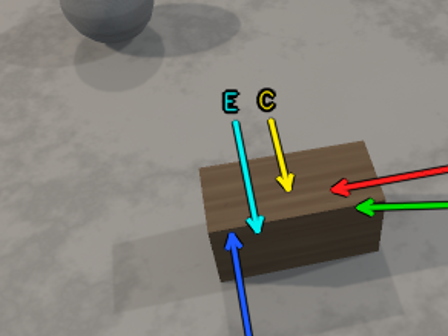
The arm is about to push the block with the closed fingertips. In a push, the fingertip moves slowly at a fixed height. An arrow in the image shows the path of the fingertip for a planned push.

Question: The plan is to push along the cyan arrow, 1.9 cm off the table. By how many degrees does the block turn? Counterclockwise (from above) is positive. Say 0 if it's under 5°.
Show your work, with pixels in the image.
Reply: The push goes from [235, 122] to [257, 231].
In the image, it goes mostly down.
The center of mass is at [292, 211]. Projected to the push's height, it's at [291, 199].
The push's line passes left of the center of mass.
Pushing down, left of the center of mass, turns it counterclockwise.
Answer: 56
